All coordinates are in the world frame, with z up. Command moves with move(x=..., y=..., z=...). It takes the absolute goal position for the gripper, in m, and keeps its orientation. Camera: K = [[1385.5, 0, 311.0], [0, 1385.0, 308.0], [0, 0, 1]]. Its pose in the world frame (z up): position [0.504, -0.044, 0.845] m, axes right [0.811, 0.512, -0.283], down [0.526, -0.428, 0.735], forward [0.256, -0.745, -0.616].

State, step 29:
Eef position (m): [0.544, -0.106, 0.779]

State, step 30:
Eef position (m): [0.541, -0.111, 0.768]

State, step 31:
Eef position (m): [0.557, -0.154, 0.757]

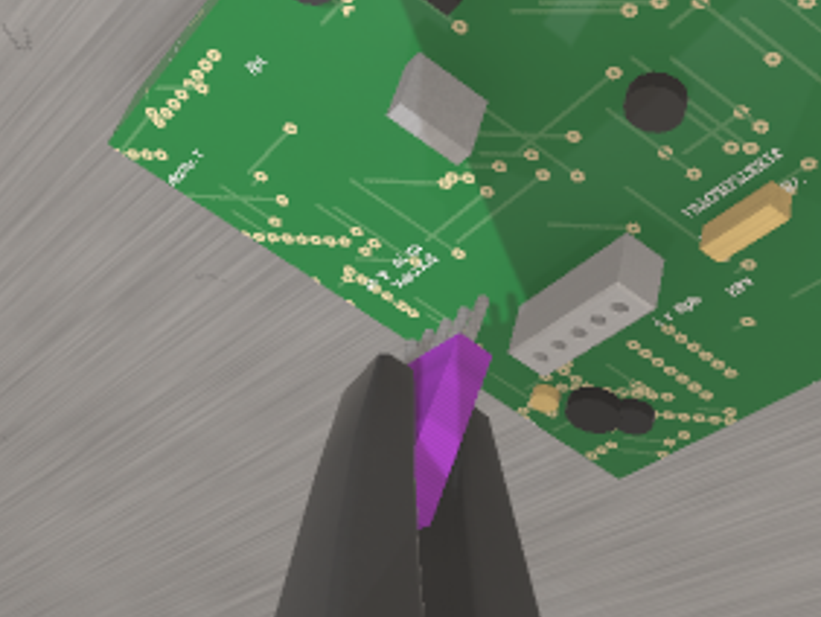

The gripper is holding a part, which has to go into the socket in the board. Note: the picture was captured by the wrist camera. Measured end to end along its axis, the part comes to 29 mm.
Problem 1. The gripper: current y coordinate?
-0.154
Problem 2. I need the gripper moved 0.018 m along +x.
move(x=0.575, y=-0.154, z=0.757)
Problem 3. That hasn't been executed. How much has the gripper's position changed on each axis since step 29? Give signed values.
[0.013, -0.048, -0.022]
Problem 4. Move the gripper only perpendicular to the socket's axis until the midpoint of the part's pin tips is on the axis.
move(x=0.572, y=-0.150, z=0.757)
